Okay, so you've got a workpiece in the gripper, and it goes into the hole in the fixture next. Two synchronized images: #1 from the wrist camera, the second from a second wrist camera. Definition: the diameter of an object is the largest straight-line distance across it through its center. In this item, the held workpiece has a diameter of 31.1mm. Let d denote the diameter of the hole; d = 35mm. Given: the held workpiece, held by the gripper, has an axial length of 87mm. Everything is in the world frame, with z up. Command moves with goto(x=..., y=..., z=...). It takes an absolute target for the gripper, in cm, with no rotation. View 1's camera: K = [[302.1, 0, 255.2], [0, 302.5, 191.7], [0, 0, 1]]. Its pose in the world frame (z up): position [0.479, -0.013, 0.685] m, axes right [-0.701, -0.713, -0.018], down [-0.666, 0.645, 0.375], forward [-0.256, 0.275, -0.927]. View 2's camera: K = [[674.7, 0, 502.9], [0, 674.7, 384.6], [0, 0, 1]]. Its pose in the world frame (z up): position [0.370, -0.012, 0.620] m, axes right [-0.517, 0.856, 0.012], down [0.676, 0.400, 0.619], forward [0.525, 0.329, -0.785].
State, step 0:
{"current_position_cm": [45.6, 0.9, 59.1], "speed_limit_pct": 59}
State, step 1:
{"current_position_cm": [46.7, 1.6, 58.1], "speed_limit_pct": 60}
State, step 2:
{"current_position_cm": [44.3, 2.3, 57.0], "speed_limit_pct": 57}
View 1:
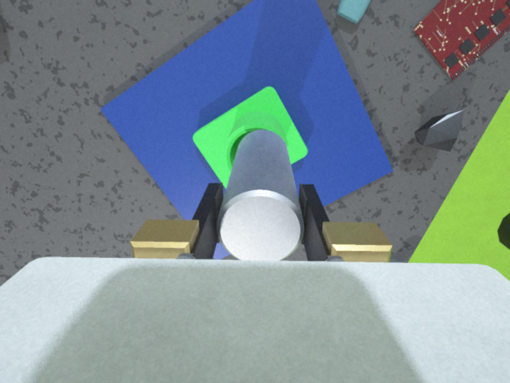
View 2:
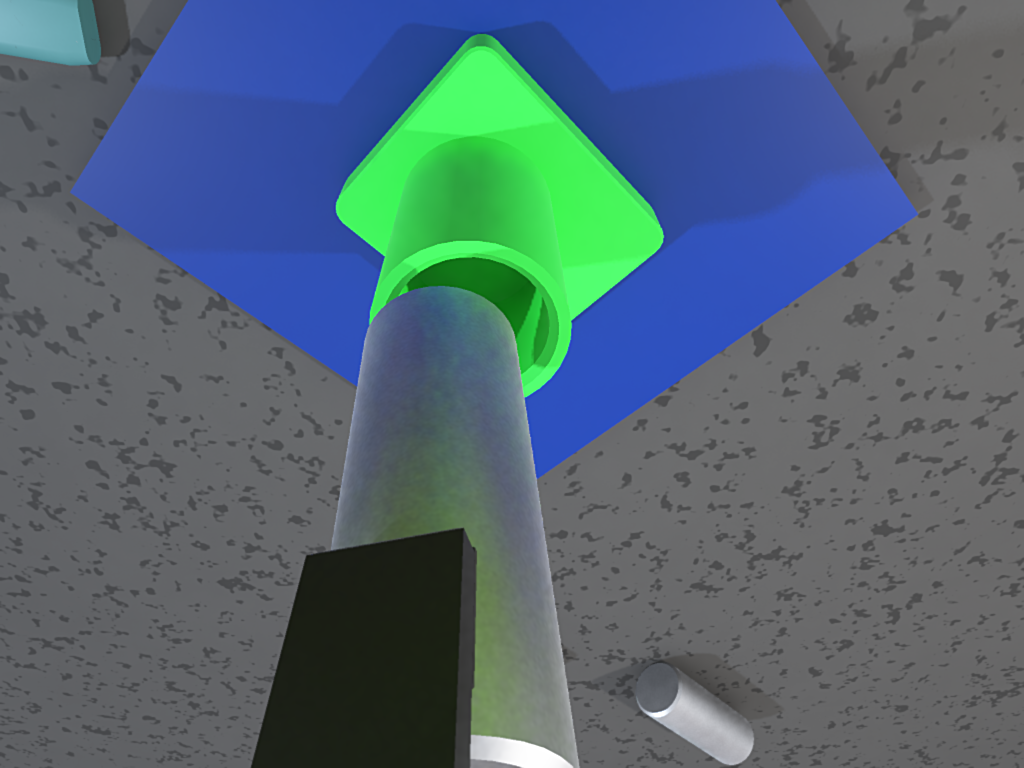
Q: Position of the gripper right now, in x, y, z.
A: [44.3, 2.3, 57.0]
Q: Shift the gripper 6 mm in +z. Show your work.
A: Now at [44.3, 2.3, 57.0]
Move by [0.0, 0.0, 0.6]
x: 44.3 + 0.0 = 44.3
y: 2.3 + 0.0 = 2.3
z: 57.0 + 0.6 = 57.6
So: goto(x=44.3, y=2.3, z=57.6)
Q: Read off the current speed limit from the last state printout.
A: 57%
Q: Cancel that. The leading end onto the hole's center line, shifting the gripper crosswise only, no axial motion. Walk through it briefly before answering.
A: Now at [44.3, 2.3, 57.0]
Move by [-0.1, 0.6, 0.0]
x: 44.3 - 0.1 = 44.2
y: 2.3 + 0.6 = 2.9
z: 57.0 + 0.0 = 57.0
So: goto(x=44.2, y=2.9, z=57.0)
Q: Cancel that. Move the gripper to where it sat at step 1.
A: goto(x=46.7, y=1.6, z=58.1)
